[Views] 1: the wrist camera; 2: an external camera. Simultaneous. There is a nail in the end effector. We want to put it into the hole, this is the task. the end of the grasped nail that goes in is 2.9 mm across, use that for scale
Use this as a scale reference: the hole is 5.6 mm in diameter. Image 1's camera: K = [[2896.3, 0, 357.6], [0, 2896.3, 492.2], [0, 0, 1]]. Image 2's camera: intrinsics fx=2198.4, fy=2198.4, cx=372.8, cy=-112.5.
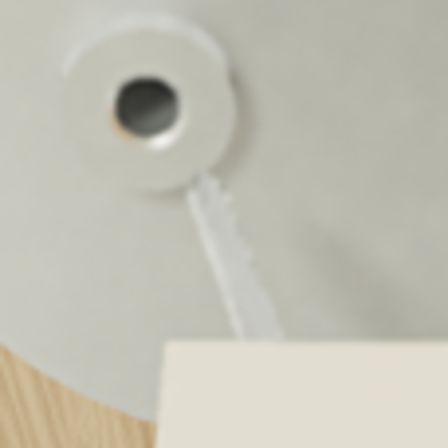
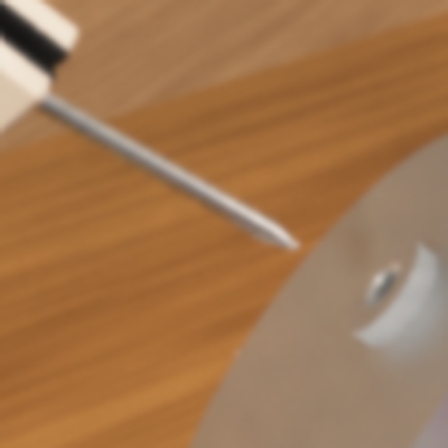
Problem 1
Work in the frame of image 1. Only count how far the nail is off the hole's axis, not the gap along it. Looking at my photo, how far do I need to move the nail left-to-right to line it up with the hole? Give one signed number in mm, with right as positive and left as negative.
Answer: -4 mm
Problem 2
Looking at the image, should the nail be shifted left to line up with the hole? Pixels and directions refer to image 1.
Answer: Yes
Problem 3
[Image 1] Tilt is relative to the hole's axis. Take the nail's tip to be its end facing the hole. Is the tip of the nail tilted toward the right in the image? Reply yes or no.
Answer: no
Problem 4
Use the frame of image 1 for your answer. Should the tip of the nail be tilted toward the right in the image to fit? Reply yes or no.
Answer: yes
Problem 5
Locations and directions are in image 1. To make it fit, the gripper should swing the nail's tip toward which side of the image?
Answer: Right
